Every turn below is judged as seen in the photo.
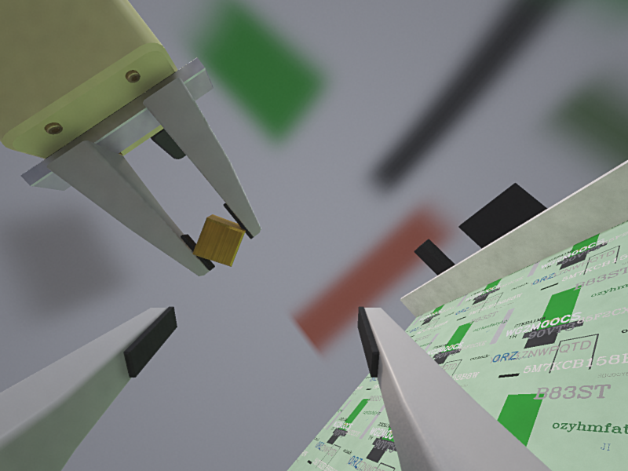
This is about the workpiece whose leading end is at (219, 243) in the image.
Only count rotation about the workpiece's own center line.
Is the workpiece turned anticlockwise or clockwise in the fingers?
anticlockwise
